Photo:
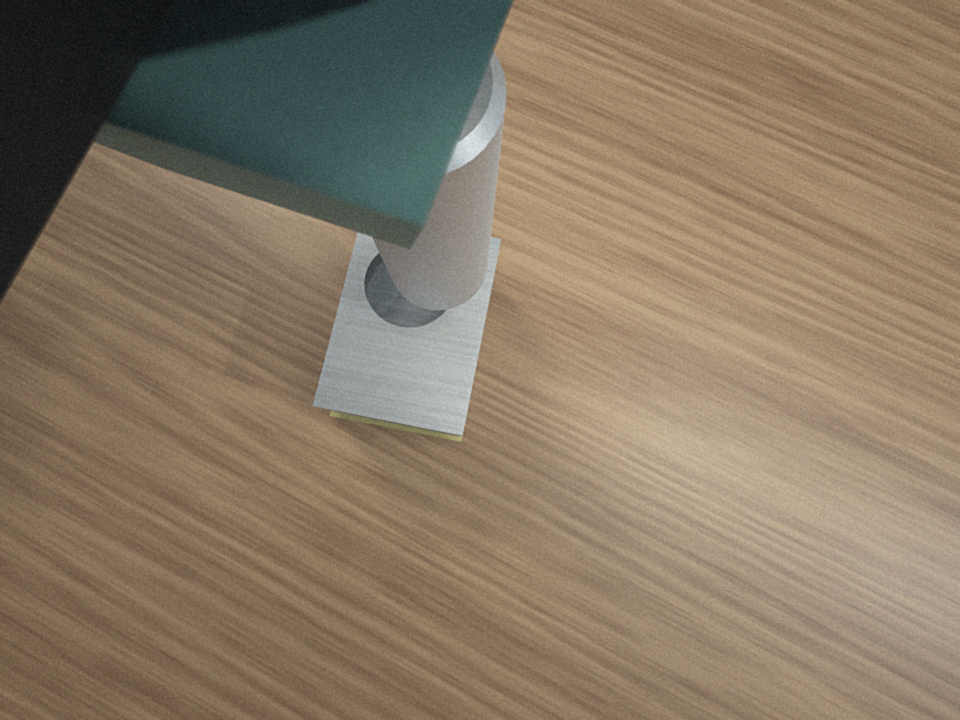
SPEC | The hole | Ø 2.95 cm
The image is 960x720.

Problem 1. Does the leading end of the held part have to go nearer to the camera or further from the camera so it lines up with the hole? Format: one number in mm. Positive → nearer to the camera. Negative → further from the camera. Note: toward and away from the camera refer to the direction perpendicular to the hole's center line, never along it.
-2.3
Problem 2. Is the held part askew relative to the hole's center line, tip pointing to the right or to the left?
Right
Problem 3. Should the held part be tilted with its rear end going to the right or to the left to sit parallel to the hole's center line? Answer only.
Right
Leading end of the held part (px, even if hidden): (439, 265)
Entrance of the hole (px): (409, 284)
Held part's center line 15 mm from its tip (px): (435, 243)
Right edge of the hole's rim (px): (454, 281)
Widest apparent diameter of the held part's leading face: 82 px
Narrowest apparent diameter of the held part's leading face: 77 px
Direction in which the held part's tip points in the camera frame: [-0.02, 0.17, 0.99]
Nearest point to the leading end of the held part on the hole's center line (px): (405, 259)
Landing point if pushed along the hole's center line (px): (438, 288)
